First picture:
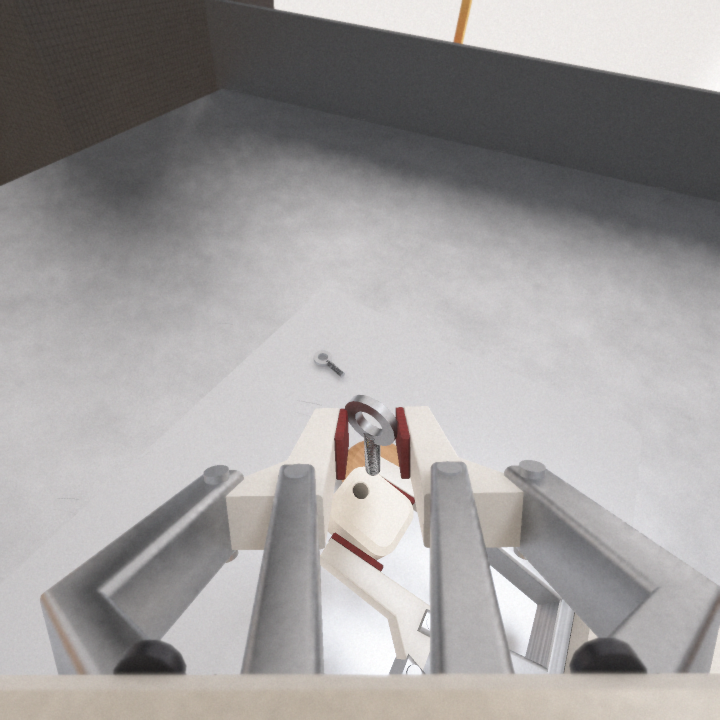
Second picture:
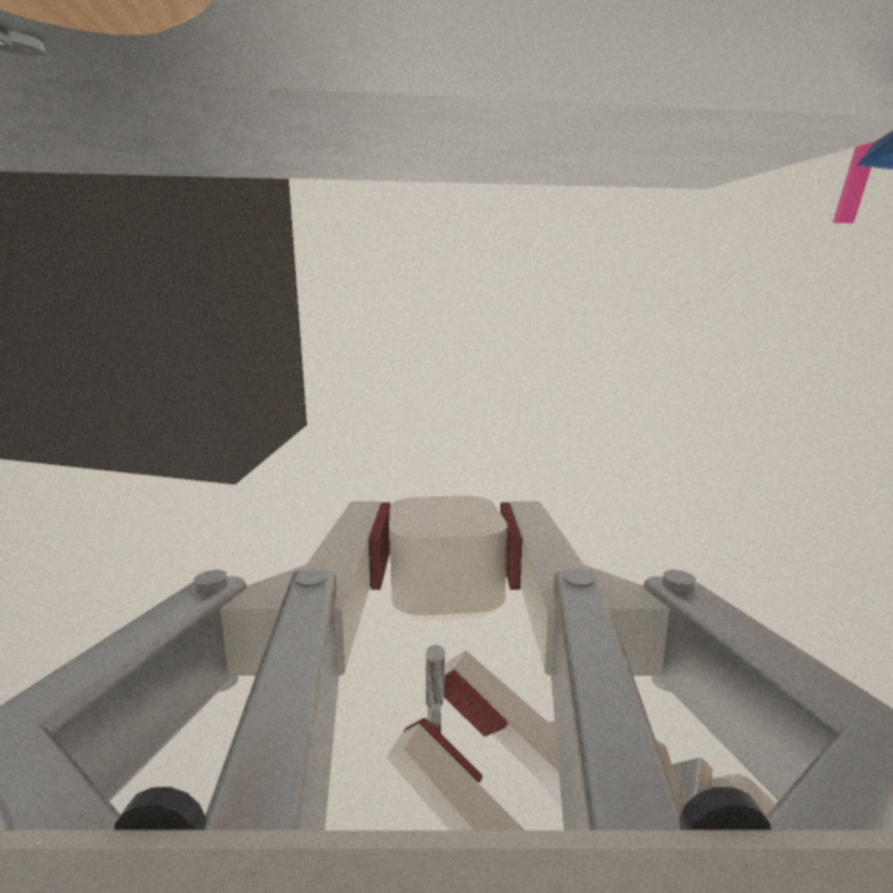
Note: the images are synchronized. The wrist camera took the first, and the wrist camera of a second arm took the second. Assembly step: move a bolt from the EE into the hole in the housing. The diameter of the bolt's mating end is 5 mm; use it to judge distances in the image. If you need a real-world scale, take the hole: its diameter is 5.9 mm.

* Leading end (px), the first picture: x=372, y=469
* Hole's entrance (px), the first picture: x=361, y=490
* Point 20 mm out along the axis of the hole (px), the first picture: x=376, y=473
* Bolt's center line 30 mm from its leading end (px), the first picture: x=371, y=411
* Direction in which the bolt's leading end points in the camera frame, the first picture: [0.04, 0.71, 0.70]
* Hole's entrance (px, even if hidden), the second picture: x=436, y=579
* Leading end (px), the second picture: x=435, y=652
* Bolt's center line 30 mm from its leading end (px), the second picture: x=433, y=722
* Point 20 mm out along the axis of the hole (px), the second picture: x=436, y=655
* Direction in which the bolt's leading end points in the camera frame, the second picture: [0.03, -0.86, -0.51]
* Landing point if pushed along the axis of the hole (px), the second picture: x=434, y=576
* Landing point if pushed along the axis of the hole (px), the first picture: x=357, y=487
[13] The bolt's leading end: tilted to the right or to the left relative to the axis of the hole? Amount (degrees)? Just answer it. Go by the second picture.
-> Right, 1°
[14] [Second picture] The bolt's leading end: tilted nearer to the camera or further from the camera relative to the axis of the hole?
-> Nearer
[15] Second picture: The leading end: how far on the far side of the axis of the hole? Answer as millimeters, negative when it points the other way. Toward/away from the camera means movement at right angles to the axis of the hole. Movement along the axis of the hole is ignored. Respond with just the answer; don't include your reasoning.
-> 1.7
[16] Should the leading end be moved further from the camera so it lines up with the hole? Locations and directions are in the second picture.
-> No
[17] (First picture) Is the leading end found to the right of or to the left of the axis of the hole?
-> Left
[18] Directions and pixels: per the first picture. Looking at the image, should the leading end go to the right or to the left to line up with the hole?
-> Right
